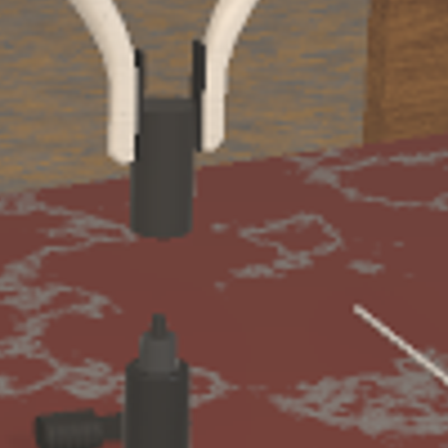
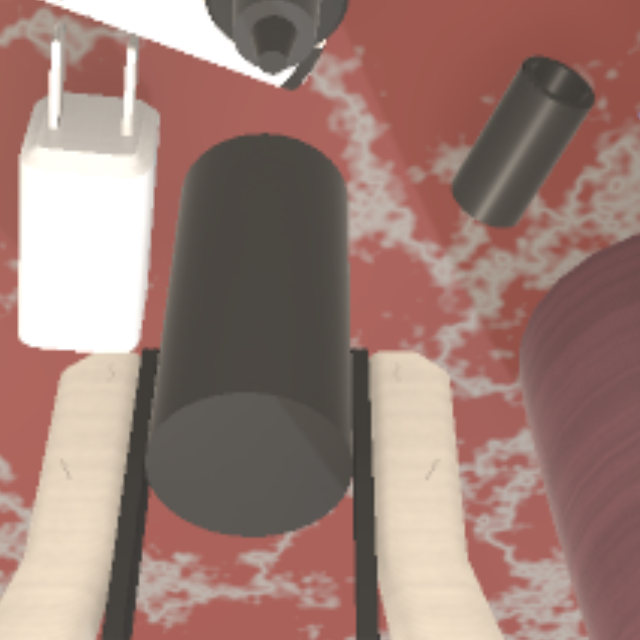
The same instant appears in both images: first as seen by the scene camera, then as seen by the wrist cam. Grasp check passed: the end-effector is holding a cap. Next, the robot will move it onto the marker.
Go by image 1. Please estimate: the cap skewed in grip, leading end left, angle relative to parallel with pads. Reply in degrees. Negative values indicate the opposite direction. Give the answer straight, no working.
0

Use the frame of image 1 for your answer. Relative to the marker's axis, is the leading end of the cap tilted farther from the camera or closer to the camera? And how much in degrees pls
0°
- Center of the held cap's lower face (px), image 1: (161, 229)
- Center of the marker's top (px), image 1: (159, 315)
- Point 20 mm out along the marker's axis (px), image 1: (160, 232)
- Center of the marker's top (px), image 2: (272, 62)
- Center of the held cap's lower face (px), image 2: (264, 198)
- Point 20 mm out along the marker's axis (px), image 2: (265, 191)
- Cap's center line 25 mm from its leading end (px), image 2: (251, 420)
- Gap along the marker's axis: 20.9 mm
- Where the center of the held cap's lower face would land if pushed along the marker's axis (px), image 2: (272, 64)
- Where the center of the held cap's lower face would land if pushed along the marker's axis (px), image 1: (159, 315)

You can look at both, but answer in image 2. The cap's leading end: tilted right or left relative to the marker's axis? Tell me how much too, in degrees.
0°
